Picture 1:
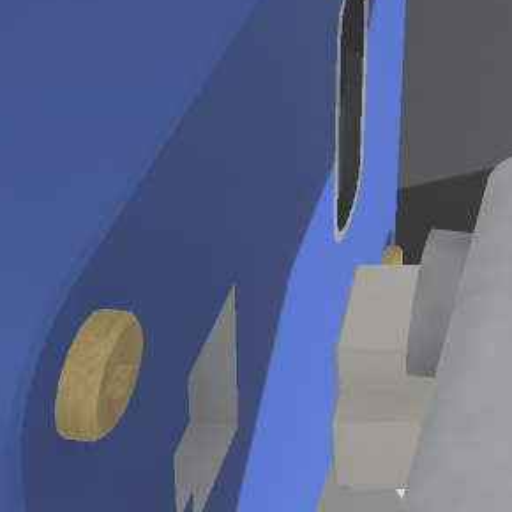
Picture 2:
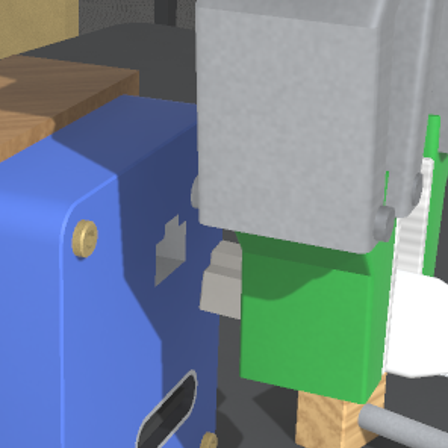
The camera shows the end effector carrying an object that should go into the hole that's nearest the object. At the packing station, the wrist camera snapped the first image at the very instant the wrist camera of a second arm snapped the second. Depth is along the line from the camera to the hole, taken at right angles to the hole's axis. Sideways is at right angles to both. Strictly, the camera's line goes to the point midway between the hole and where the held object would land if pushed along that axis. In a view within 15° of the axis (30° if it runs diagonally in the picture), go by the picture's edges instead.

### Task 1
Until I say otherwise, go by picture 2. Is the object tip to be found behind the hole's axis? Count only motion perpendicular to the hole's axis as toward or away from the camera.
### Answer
yes
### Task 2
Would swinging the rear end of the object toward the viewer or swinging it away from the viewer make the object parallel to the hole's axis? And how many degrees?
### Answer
toward, 5 deg
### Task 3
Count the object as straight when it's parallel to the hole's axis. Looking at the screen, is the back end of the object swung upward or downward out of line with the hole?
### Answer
downward
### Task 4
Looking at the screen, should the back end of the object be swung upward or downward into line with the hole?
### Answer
upward
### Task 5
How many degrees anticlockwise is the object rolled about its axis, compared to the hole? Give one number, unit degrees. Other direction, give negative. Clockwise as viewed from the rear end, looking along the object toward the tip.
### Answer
0
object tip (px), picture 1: (348, 376)
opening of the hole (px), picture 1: (214, 404)
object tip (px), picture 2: (212, 276)
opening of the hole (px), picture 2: (171, 253)
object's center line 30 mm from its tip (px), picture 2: (398, 321)
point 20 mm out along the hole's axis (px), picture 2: (289, 274)
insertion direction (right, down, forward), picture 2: [-0.91, -0.16, 0.38]
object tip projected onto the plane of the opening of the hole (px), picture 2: (171, 269)
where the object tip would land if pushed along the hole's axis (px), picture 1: (232, 363)
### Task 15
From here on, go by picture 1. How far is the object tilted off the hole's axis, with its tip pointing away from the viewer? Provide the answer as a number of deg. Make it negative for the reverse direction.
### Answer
0
